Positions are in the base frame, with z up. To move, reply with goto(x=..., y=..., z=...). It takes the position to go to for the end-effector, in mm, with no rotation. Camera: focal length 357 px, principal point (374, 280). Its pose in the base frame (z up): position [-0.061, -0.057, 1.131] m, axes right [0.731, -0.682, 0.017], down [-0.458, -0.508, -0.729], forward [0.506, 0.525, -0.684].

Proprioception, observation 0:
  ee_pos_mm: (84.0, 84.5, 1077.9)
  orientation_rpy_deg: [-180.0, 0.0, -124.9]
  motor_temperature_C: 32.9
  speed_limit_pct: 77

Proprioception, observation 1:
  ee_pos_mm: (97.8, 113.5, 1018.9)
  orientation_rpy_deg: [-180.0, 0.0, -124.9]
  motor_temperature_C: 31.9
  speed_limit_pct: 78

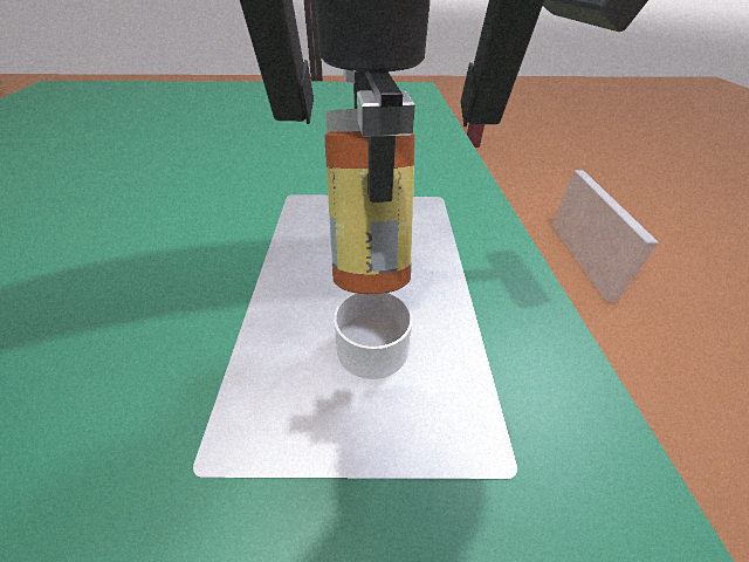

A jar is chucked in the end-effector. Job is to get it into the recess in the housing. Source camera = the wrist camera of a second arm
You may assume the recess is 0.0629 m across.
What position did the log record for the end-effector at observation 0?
(84.0, 84.5, 1077.9)

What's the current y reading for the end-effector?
113.5 mm
